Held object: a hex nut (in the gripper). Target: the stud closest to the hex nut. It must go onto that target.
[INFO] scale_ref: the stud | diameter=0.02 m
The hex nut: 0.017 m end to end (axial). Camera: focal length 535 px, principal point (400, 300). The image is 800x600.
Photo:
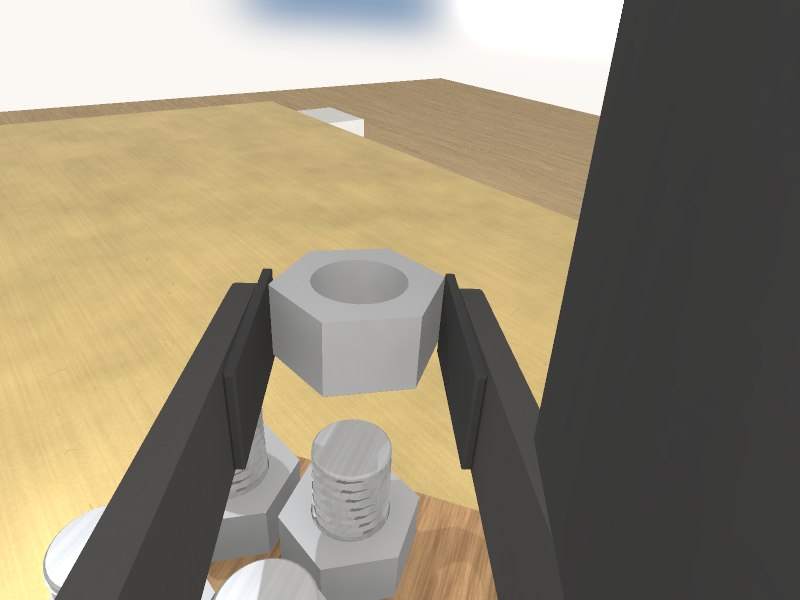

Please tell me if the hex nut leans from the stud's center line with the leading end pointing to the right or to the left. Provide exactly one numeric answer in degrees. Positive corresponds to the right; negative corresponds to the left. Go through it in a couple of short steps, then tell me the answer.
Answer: Leading end at (358, 348)
10 mm back along its center line: (359, 309)
If it were straight, that would be at (359, 310)
The difference has a component of 0.0 px to the left
At about 4.7 px/mm, that's 0.0 / 4.7 = 0.0 mm
Its upper end leans asin(0.0 / 10) = 0° that way
Final answer: 0

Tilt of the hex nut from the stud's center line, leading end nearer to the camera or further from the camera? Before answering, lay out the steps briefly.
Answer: Leading end at (358, 348)
10 mm back along its center line: (359, 309)
If it were straight, that would be at (359, 310)
The difference has a component of 1.1 px further from the camera
At about 2.51 px/mm, that's 1.1 / 2.51 = 0.4 mm
Its upper end leans asin(0.4 / 10) = 2° that way, so its leading end points nearer to the camera
Final answer: nearer

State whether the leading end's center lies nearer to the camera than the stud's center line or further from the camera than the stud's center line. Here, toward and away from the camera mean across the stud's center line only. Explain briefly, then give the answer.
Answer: Leading end at (358, 348), stud at (351, 446)
Gap along the axis ≈ 25.2 mm
Pushed straight on, it lands at (356, 431)
Its miss has a component of 15.0 px further from the camera
Scale that way ≈ 3.05 px/mm
Offset = 15.0 / 3.05 = 4.9 mm
Final answer: further

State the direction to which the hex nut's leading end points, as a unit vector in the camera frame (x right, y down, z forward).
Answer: [-0.06, 0.88, 0.48]

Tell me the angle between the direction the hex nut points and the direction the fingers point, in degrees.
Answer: 90°

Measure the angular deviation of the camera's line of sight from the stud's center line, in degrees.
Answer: 44°
